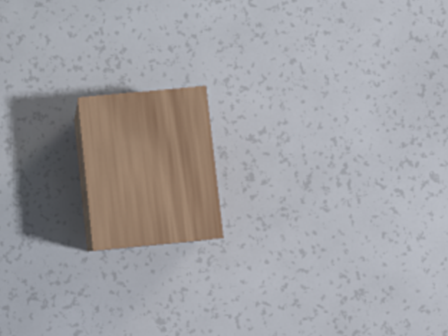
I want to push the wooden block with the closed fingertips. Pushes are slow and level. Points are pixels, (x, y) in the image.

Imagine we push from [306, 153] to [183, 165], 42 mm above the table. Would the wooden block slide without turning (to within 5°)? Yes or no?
Yes
